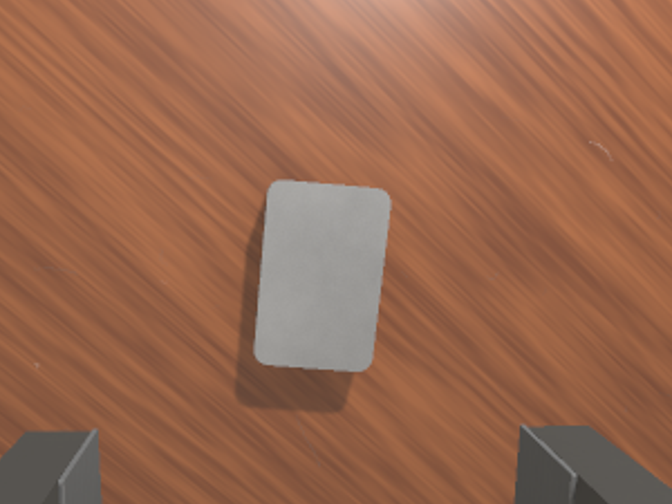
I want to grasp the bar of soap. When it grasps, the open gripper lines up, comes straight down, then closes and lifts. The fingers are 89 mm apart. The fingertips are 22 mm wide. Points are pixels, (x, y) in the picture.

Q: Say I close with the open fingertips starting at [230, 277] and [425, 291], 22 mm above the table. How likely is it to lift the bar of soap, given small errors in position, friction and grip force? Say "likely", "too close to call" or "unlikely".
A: too close to call
